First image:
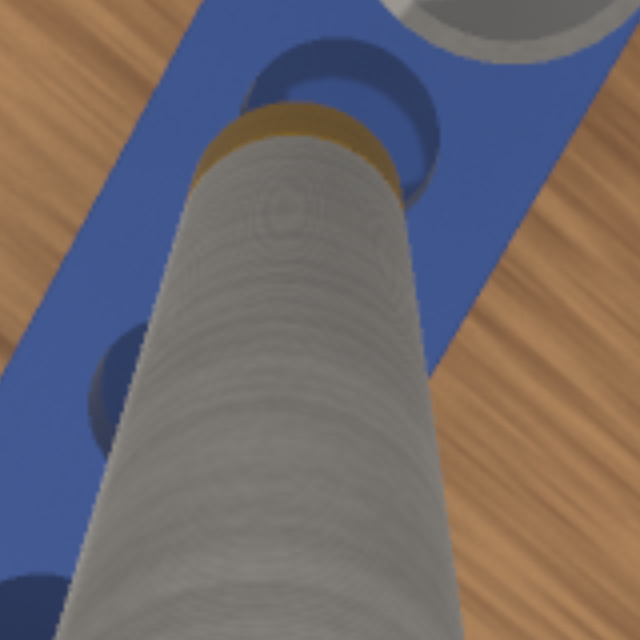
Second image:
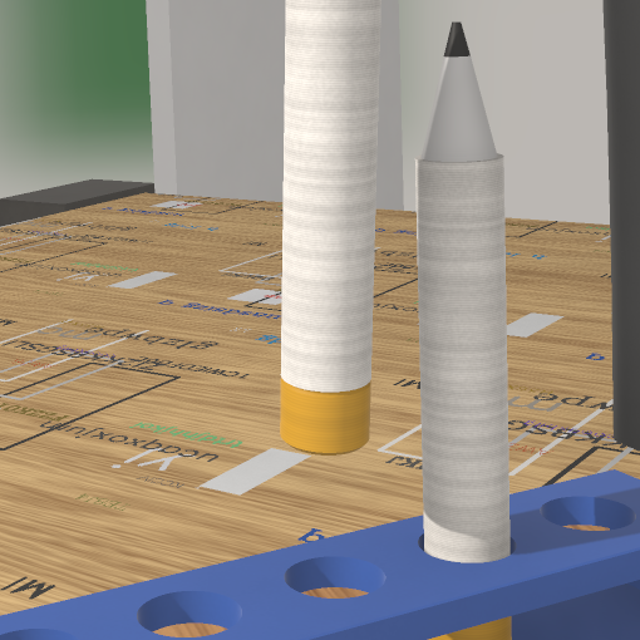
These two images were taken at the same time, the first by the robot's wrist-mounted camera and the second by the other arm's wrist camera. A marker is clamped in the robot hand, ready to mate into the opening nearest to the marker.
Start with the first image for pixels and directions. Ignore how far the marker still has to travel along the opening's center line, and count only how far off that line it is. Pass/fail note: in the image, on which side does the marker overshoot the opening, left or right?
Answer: Left
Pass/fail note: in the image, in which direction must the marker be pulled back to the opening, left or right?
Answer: Right
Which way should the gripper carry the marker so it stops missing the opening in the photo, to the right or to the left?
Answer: It should carry it to the right.
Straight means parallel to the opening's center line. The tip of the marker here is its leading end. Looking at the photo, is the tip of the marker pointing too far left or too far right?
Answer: It's pointing too far left.
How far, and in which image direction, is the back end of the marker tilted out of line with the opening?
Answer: 5° to the right
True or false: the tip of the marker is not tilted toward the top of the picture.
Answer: False
